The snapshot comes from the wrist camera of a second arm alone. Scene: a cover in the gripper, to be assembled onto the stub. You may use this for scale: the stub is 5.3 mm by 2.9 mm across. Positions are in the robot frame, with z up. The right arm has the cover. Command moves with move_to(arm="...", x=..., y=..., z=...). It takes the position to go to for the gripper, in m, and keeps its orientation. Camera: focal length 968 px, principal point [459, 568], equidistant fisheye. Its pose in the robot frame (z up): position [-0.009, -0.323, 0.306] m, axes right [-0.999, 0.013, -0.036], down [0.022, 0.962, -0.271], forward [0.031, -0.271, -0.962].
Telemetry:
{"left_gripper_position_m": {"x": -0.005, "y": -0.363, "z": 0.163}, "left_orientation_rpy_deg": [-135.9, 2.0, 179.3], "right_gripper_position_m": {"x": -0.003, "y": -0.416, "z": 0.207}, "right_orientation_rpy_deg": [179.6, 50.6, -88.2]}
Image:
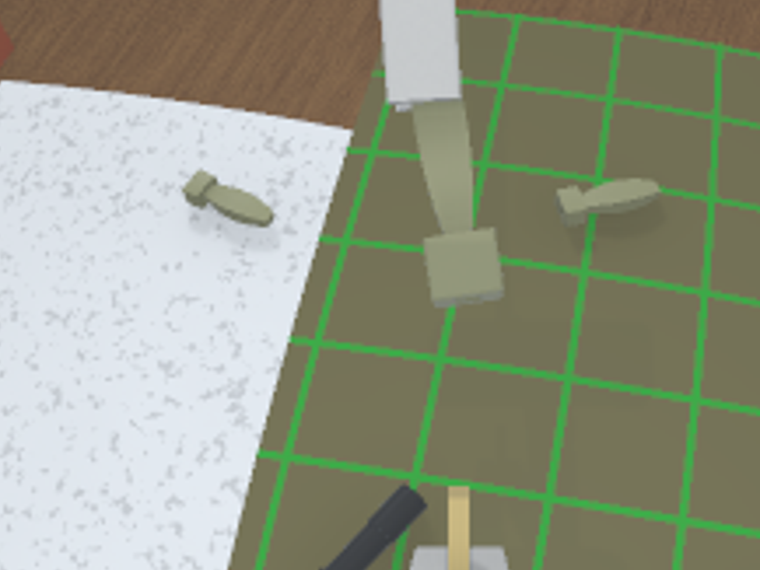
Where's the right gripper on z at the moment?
0.207
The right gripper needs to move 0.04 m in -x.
move_to(arm="right", x=-0.043, y=-0.416, z=0.207)
